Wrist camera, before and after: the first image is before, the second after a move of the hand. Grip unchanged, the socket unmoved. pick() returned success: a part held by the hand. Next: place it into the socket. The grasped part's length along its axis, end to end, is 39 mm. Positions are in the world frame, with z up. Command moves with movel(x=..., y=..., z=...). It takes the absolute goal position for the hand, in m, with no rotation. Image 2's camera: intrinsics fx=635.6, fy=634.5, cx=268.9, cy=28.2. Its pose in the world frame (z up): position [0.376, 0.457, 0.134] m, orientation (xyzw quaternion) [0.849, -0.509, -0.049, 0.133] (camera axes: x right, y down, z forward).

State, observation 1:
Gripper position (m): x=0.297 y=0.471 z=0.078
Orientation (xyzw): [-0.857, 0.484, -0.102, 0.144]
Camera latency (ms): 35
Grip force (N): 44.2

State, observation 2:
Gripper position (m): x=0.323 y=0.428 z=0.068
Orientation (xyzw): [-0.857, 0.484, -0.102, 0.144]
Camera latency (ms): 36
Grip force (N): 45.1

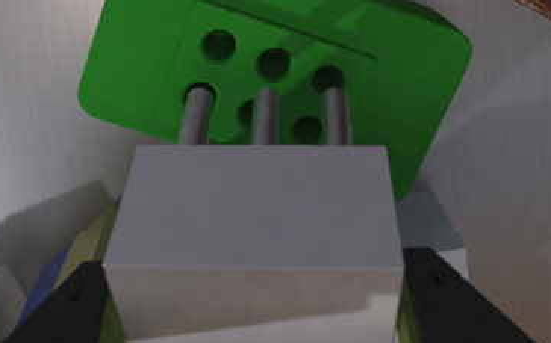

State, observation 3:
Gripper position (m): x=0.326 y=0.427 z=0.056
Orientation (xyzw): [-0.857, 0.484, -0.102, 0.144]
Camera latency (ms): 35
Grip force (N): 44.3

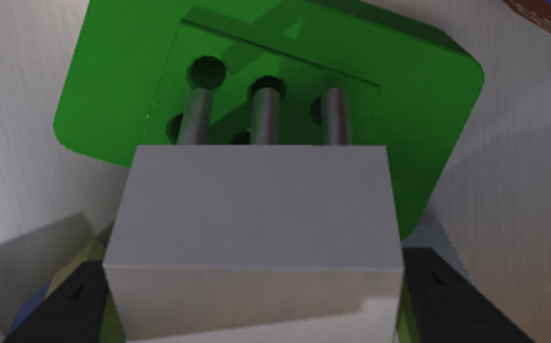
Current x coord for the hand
0.326 m
